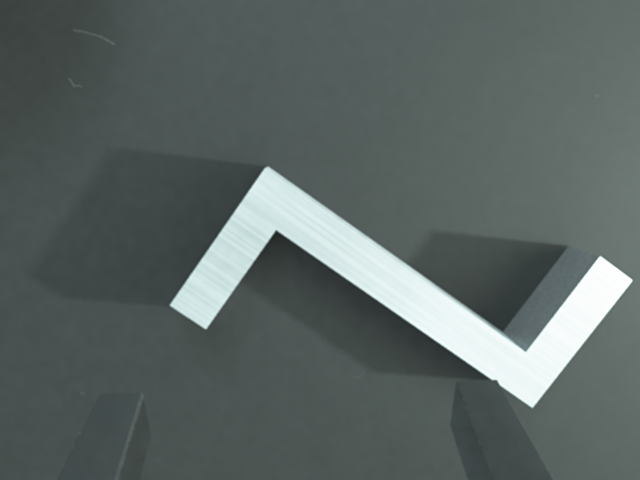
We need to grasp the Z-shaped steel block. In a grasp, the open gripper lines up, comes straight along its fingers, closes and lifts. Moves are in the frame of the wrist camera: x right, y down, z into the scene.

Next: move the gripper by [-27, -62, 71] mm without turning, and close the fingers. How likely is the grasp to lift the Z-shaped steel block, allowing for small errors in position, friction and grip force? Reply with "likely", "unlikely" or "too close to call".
unlikely
